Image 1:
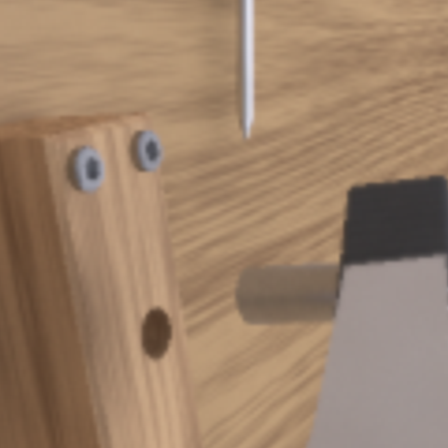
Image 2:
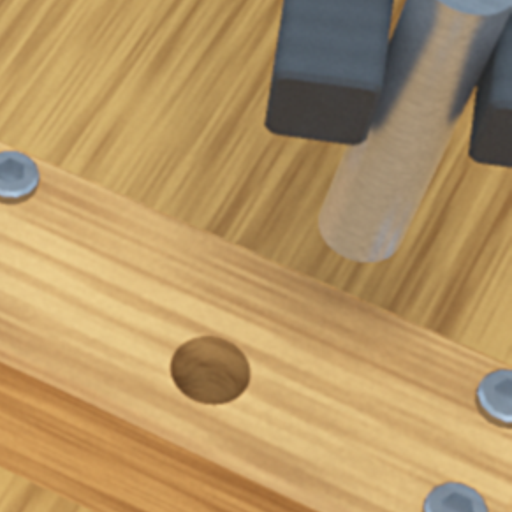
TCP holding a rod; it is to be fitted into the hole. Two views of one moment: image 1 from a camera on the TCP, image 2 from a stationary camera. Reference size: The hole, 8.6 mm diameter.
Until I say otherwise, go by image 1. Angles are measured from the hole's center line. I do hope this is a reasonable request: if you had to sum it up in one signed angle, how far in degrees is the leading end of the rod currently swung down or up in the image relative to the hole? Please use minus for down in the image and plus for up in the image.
-2.6°

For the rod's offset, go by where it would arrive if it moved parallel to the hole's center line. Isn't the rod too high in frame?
Yes

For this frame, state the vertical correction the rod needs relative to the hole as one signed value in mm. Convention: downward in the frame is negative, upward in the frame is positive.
-6 mm

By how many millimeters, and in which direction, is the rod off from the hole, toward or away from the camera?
11 mm toward the camera

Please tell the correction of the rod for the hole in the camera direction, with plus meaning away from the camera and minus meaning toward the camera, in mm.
+11 mm

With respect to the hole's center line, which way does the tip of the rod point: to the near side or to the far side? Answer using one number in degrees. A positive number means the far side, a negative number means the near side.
2.6
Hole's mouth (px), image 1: (156, 333)
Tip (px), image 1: (251, 295)
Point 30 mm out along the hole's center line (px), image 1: (325, 339)
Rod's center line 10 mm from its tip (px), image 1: (312, 293)
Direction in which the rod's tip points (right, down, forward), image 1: [-0.93, 0.03, 0.38]
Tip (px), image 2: (360, 226)
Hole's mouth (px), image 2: (210, 370)
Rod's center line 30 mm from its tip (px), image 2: (449, 25)
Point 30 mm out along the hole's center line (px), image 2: (251, 203)
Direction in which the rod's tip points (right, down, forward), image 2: [-0.09, 0.55, 0.83]
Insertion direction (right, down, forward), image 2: [-0.02, 0.55, 0.84]
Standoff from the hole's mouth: 23 mm
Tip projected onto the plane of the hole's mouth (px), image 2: (320, 350)
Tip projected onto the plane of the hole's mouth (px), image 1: (118, 293)
